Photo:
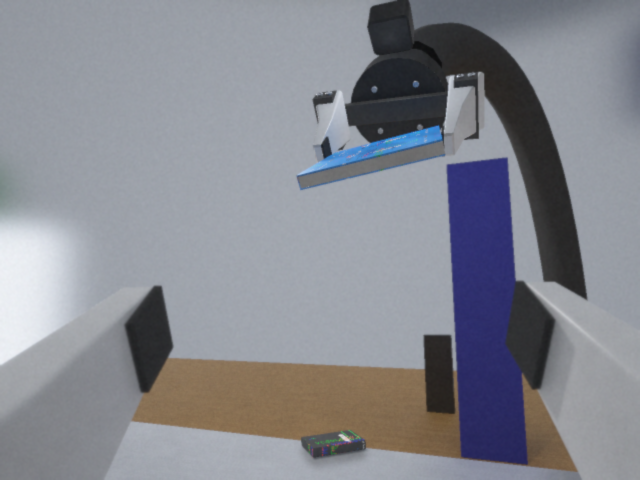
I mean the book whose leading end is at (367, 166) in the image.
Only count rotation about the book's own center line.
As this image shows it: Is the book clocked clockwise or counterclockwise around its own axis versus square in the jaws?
Counterclockwise
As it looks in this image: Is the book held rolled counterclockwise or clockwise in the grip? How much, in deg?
Counterclockwise, 9°
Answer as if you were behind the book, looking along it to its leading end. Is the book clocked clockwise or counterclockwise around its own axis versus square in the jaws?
Clockwise
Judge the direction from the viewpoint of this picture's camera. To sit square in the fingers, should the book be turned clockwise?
Yes
